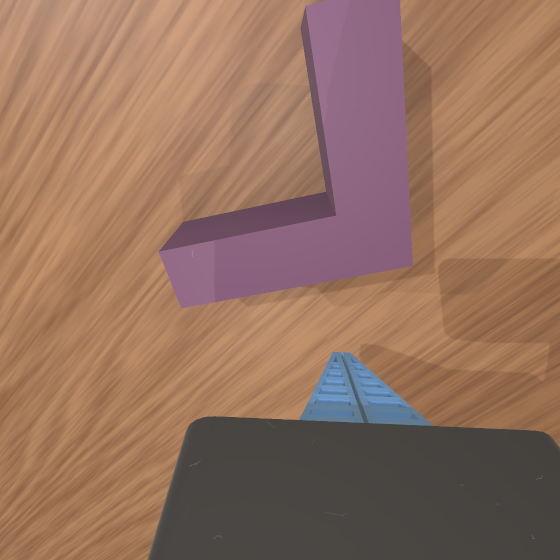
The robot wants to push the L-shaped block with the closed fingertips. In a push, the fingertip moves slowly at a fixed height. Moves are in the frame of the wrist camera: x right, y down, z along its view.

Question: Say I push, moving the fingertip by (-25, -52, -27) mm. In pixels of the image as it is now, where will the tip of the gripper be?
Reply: (280, 222)

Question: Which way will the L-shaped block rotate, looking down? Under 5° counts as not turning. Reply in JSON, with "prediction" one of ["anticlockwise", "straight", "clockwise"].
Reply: {"prediction": "clockwise"}

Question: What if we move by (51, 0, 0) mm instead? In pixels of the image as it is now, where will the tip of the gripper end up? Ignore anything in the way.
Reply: (462, 358)

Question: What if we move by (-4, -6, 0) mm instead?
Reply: (330, 345)
